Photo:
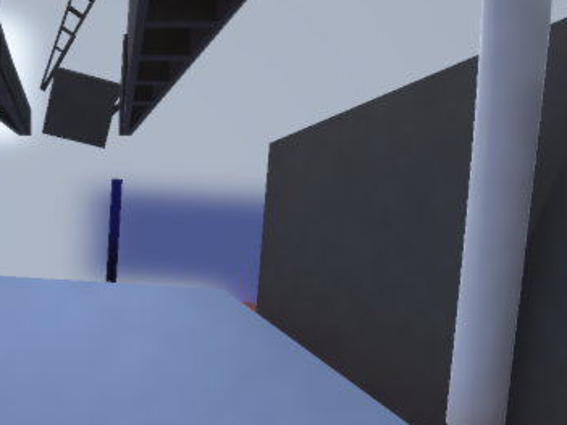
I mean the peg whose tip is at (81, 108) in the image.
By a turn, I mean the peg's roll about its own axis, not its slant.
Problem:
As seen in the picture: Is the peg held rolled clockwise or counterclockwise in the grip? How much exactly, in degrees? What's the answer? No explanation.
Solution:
18° counterclockwise

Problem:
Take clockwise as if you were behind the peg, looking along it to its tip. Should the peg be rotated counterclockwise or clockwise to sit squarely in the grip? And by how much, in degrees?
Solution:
18° counterclockwise

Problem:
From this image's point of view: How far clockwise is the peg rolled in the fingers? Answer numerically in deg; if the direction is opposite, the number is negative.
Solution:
-18
